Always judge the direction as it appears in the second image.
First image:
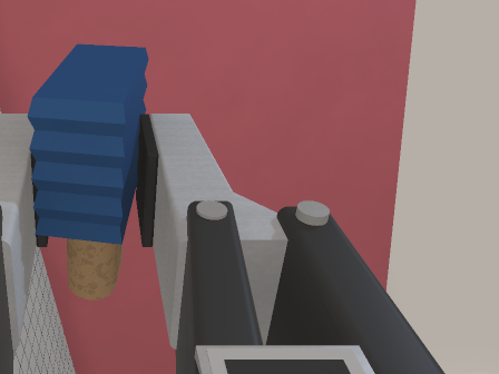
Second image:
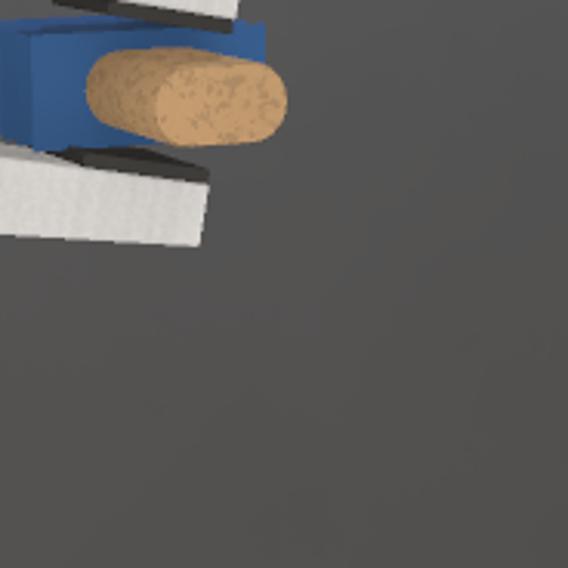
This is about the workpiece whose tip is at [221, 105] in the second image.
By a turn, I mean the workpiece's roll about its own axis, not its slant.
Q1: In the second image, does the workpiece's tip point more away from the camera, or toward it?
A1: toward
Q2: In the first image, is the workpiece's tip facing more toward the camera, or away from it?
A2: away
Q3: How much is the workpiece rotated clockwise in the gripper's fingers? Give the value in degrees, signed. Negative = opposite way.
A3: -11
